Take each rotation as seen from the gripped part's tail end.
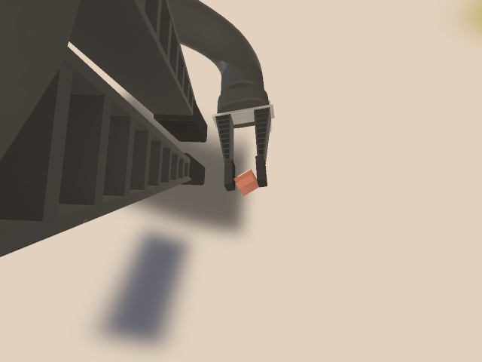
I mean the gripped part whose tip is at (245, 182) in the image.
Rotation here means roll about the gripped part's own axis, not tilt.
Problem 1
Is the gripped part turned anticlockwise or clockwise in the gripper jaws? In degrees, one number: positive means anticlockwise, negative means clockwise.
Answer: -23.3

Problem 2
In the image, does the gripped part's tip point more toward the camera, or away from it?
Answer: Toward

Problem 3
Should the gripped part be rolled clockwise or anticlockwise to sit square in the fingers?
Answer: Anticlockwise
